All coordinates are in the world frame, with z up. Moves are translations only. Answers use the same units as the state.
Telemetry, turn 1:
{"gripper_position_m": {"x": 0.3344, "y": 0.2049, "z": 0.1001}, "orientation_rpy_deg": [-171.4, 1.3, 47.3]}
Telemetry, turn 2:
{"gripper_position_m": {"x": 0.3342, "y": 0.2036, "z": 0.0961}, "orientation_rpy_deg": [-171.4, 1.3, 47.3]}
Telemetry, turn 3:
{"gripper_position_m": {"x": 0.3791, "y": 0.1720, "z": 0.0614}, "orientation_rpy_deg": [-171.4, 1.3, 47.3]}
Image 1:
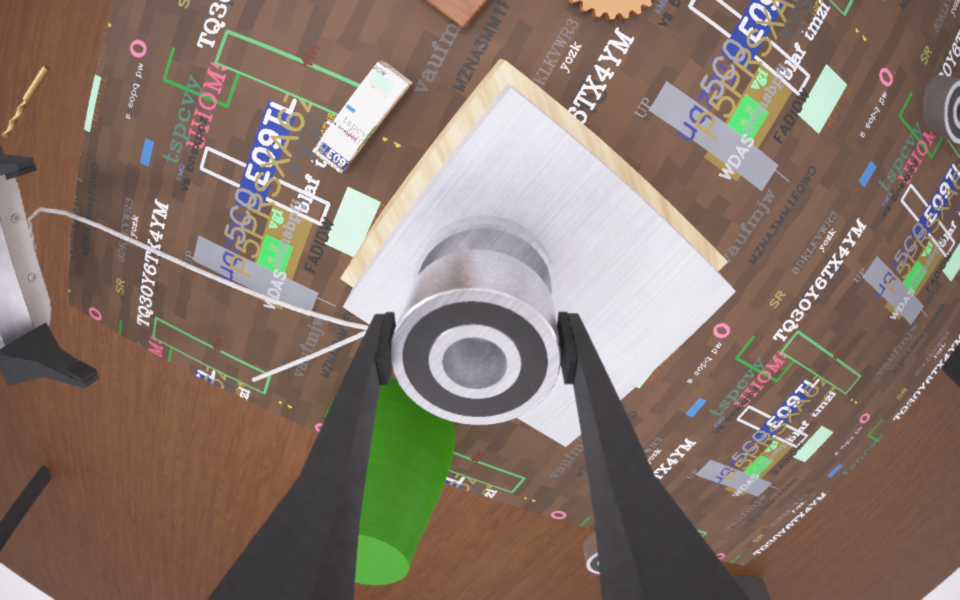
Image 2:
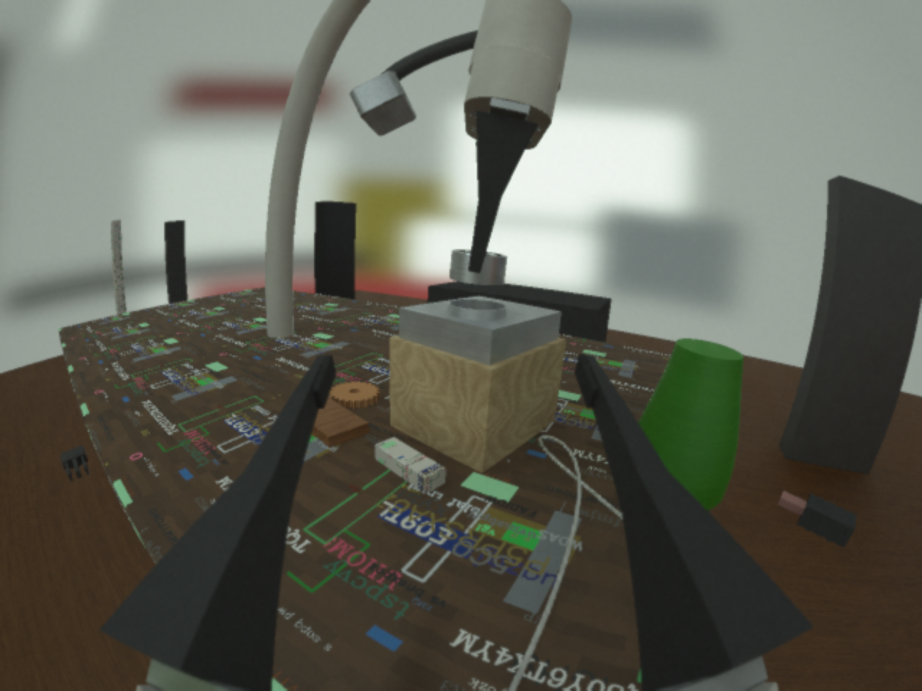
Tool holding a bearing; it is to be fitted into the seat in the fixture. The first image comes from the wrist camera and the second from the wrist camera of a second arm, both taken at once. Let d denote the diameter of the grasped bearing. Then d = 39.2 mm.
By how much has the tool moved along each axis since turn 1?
{"x": 0.0447, "y": -0.0329, "z": -0.0387}
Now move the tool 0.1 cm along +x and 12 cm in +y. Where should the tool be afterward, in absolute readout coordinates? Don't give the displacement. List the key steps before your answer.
Now at {"x": 0.3791, "y": 0.1720, "z": 0.0614}
Move by {"x": 0.0010, "y": 0.1200, "z": 0.0000}
x: 0.3791 + 0.0010 = 0.3801
y: 0.1720 + 0.1200 = 0.2920
z: 0.0614 + 0.0000 = 0.0614
Final answer: {"x": 0.3801, "y": 0.2920, "z": 0.0614}
